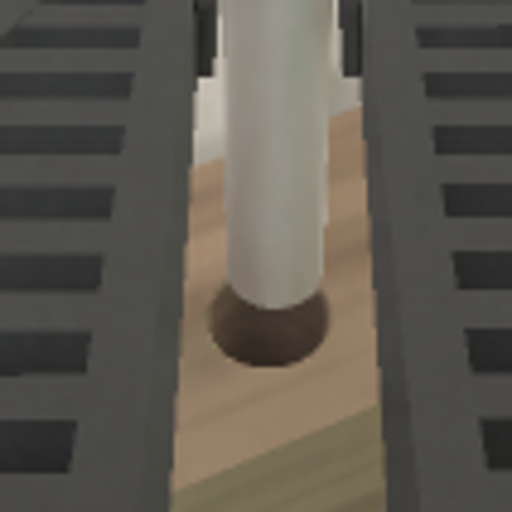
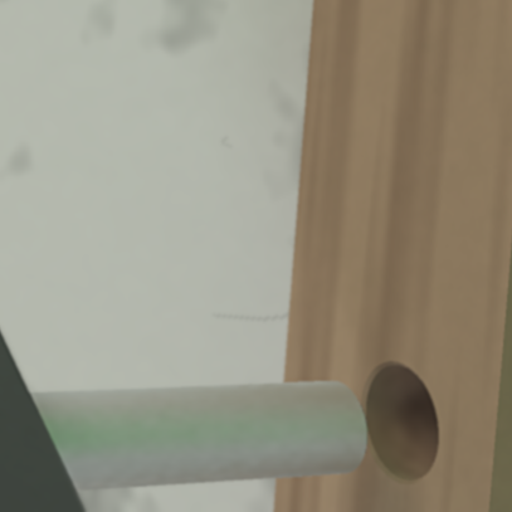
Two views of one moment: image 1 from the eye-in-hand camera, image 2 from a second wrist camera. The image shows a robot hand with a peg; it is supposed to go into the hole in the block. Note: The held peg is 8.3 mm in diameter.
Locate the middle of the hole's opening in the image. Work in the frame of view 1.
(268, 315)
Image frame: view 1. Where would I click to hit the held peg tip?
(274, 272)
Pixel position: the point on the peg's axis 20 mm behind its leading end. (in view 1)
(276, 113)
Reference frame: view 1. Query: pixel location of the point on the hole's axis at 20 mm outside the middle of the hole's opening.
(267, 165)
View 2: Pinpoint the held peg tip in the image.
(342, 426)
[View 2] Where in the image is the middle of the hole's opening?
(398, 422)
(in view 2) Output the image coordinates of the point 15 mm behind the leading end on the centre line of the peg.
(200, 433)
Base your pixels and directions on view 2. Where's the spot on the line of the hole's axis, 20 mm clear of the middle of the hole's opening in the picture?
(214, 432)
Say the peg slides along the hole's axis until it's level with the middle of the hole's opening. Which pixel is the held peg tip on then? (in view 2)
(404, 422)
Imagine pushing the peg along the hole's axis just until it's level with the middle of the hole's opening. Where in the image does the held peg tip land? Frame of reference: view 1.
(274, 322)
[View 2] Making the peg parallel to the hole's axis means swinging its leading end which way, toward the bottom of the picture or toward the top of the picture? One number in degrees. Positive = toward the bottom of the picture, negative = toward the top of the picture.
-0.3
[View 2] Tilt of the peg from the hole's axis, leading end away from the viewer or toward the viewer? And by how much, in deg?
0.4 degrees away
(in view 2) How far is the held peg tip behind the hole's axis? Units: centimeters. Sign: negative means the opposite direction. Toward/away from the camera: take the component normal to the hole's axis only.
-0.09
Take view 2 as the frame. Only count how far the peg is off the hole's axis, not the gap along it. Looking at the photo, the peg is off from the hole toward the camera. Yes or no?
Yes
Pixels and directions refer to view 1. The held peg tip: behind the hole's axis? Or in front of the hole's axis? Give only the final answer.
In front
